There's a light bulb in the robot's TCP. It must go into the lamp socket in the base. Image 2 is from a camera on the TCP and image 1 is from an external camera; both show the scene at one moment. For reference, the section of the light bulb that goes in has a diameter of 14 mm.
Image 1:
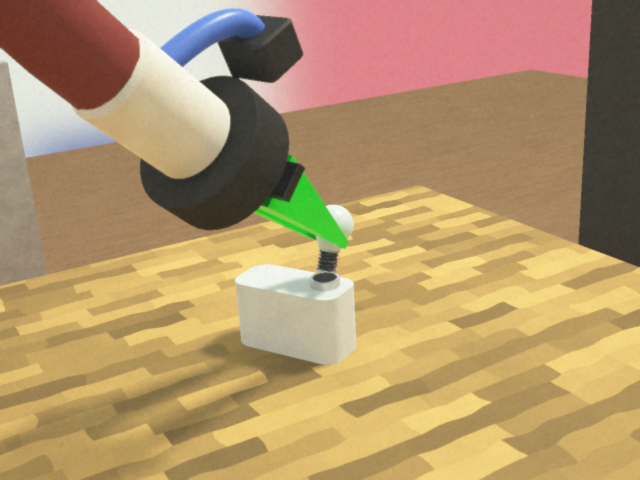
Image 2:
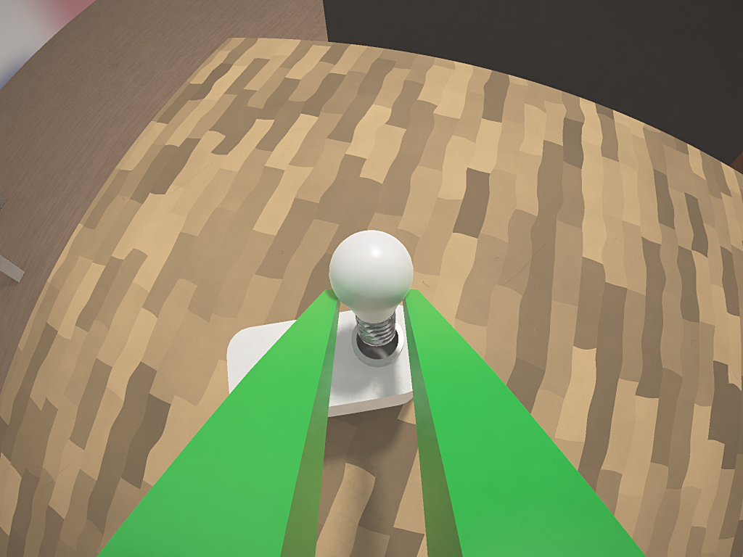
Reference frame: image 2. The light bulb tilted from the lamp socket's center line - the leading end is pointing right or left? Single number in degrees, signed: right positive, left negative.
1
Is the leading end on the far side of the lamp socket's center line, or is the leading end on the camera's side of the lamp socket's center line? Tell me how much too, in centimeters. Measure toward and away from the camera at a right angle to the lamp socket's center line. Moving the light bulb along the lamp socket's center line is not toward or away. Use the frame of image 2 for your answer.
far side, 0.18 cm
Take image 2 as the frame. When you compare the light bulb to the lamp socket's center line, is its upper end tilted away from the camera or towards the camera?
away
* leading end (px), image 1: [326, 271]
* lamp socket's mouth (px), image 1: [324, 277]
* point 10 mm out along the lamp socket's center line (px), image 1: [323, 262]
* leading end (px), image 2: [377, 331]
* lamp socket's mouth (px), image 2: [377, 338]
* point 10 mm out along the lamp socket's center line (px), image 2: [376, 331]
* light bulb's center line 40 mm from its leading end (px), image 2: [368, 246]
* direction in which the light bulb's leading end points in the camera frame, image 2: [0.07, 0.70, 0.71]
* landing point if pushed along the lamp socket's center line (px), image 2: [377, 334]
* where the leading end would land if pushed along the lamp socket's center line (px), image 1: [326, 276]
